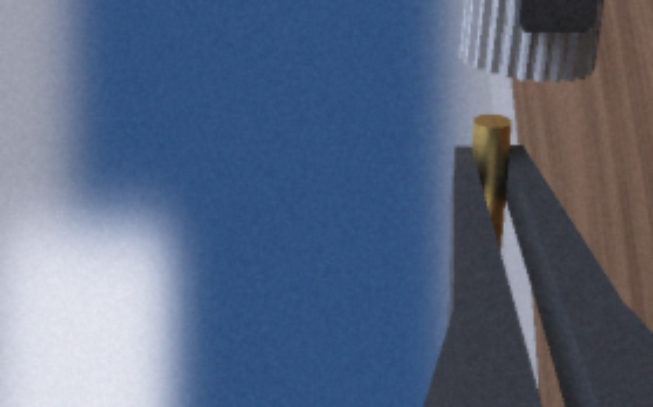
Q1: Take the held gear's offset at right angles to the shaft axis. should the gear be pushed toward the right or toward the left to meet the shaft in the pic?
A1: toward the left

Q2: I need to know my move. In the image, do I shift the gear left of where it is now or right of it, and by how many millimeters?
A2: Left of it, 5.9 mm

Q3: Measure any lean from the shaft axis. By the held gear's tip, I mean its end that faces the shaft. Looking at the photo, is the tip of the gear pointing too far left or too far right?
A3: It's pointing too far left.

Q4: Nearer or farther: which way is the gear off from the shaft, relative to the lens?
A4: Nearer

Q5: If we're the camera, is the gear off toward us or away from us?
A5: toward us
